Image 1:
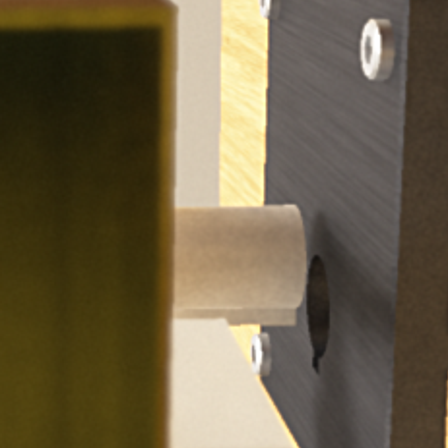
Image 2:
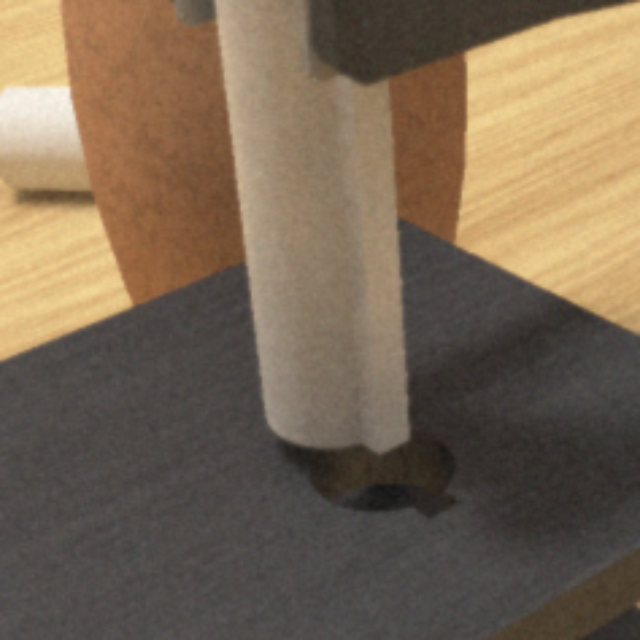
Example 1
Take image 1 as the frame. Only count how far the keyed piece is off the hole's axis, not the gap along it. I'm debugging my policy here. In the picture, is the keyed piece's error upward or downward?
Upward

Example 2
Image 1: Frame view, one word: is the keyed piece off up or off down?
up

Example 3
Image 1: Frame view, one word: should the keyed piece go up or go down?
down

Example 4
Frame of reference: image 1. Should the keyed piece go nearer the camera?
No
